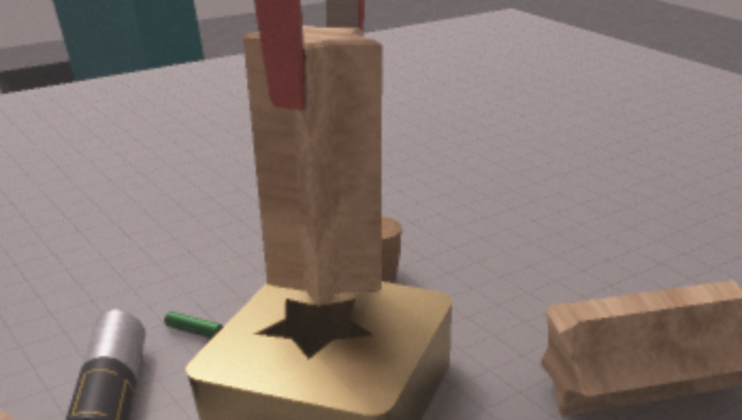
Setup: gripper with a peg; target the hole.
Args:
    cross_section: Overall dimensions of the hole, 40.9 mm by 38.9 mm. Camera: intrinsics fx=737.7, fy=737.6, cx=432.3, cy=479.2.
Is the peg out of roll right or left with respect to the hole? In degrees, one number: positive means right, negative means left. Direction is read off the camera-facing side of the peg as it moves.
-2
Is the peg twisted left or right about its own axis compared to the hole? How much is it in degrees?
Left, 2°
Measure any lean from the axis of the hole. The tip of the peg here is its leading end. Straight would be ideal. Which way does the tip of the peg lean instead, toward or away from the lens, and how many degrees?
Toward the lens, 5°
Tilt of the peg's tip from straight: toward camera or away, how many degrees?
Toward, 5°
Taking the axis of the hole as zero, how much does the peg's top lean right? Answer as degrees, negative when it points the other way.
3
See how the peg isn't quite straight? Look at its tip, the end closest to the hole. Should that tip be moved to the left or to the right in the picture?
Right
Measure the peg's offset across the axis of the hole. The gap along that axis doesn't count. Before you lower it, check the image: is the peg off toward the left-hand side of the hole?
No
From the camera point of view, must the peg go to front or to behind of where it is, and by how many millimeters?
To front, 13.0 mm
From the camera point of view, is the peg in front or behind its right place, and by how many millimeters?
Behind, 13.0 mm
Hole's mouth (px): (315,324)
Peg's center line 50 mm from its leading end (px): (319,128)
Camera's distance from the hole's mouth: 26.2 cm
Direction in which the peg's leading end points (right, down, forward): [-0.05, 0.78, 0.63]
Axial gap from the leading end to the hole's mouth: 8.4 mm
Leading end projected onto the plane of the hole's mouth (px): (328,303)
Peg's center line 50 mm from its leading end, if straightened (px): (312,132)
